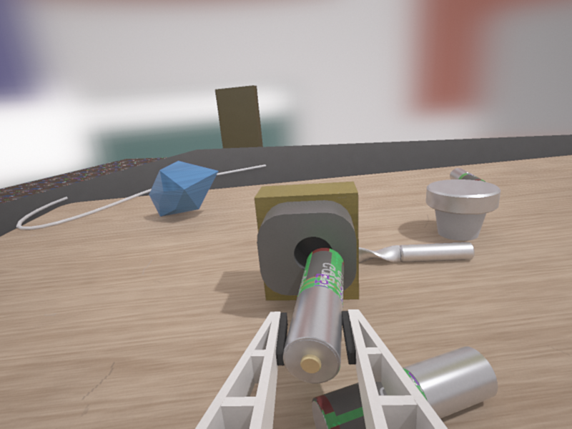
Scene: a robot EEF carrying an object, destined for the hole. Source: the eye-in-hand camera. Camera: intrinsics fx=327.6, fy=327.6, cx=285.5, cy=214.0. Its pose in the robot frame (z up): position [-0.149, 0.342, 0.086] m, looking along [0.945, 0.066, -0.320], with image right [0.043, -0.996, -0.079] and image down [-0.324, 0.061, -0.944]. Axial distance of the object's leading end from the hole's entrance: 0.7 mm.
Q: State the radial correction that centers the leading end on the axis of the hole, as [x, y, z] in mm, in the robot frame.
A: [0.2, 4.3, 3.9]
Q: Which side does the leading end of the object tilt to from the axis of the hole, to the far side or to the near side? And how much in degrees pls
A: Near side, 0.4 degrees
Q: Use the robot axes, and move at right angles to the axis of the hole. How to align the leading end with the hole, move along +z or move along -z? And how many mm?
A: +z, 3.9 mm
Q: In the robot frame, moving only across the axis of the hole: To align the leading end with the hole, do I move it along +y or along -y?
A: +y
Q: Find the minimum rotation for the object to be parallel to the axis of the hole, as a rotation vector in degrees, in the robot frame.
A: [0, 0, 5]
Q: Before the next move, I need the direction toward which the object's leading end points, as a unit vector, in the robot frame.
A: [0.99, -0.14, 0.00]
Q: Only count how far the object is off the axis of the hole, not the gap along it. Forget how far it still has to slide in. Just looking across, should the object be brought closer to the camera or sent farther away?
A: closer
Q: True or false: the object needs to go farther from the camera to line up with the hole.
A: False
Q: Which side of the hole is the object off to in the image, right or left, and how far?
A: Right, 4.5 mm
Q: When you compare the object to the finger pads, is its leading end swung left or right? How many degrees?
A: Right, 6.9 degrees
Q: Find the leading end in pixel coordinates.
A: [325, 264]
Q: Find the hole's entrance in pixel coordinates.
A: [313, 254]
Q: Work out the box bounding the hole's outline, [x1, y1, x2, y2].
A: [293, 236, 333, 272]
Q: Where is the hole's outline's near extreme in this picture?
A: [313, 236]
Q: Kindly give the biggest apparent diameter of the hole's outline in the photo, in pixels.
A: 40 px
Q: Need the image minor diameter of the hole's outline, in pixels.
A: 35 px
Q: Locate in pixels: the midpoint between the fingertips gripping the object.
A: [314, 317]
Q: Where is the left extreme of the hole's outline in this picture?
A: [293, 254]
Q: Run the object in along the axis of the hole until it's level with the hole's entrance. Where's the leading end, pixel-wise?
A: [325, 263]
